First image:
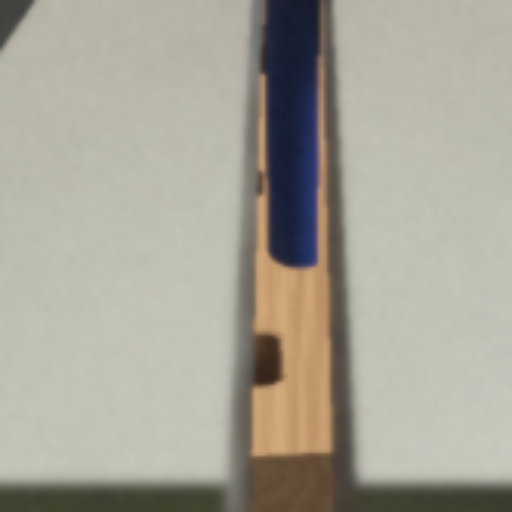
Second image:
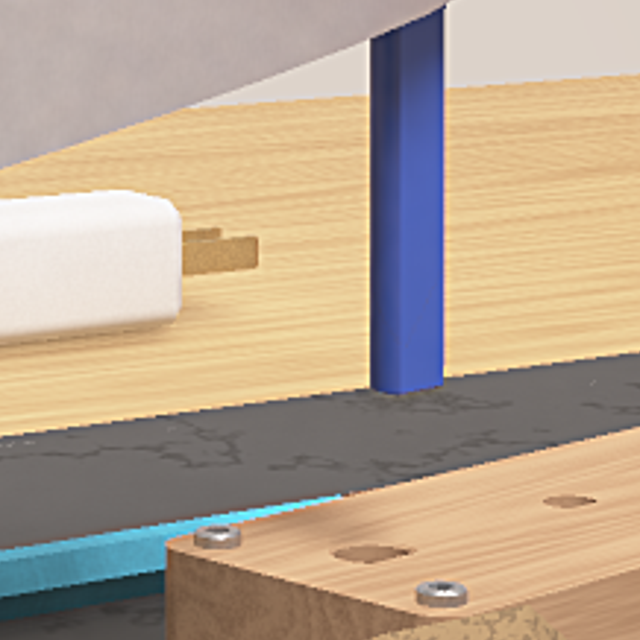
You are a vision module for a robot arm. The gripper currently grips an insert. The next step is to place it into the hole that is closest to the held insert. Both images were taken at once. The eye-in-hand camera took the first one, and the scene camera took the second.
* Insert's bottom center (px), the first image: (298, 247)
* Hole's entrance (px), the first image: (258, 357)
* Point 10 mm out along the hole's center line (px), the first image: (257, 301)
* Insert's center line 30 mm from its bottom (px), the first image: (299, 51)
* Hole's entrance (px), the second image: (374, 552)
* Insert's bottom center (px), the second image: (407, 388)
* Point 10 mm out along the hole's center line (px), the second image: (374, 464)
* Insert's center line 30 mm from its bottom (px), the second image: (407, 113)
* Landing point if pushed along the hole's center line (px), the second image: (405, 562)
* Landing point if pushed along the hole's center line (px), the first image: (298, 359)
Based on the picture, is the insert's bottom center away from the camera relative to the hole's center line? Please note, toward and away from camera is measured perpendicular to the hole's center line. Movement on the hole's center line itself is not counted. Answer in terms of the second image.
No
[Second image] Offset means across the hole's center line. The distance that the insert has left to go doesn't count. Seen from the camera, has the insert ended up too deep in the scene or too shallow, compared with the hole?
Too shallow
